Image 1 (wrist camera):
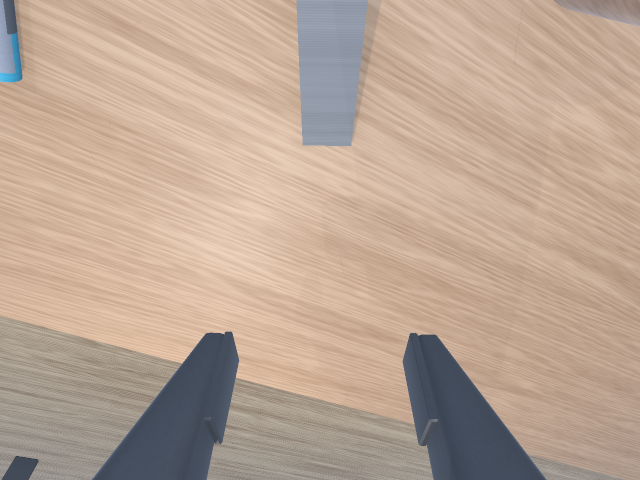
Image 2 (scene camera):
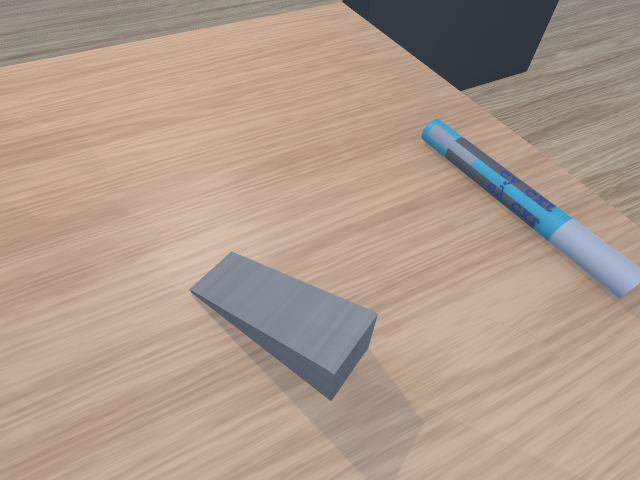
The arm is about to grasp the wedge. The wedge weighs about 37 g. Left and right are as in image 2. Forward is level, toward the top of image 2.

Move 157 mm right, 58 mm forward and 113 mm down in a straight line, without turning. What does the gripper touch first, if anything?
Nothing
